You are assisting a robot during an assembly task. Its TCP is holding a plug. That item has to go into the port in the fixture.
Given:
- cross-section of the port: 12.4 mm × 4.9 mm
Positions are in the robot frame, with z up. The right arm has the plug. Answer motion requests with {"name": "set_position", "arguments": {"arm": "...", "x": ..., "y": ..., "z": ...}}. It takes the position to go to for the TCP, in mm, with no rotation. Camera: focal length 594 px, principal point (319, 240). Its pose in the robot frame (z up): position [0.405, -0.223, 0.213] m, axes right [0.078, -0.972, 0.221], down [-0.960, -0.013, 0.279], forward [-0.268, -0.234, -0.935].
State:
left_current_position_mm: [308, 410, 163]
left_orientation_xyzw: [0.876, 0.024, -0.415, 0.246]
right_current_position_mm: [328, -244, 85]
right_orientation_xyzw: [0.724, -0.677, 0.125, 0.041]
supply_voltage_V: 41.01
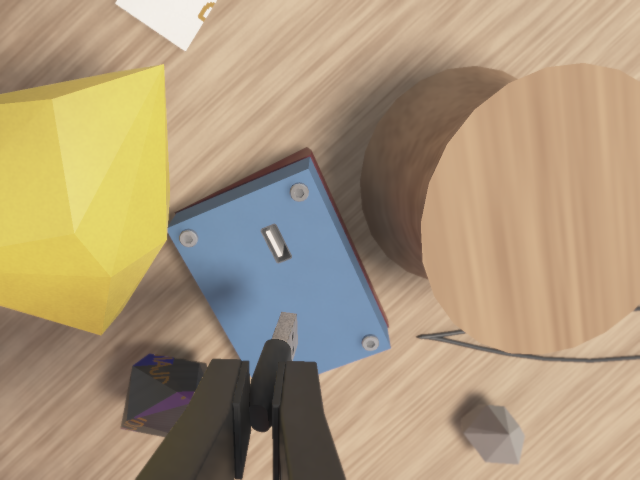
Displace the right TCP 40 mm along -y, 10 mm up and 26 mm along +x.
{"name": "set_position", "arguments": {"arm": "right", "x": 354, "y": -284, "z": 95}}
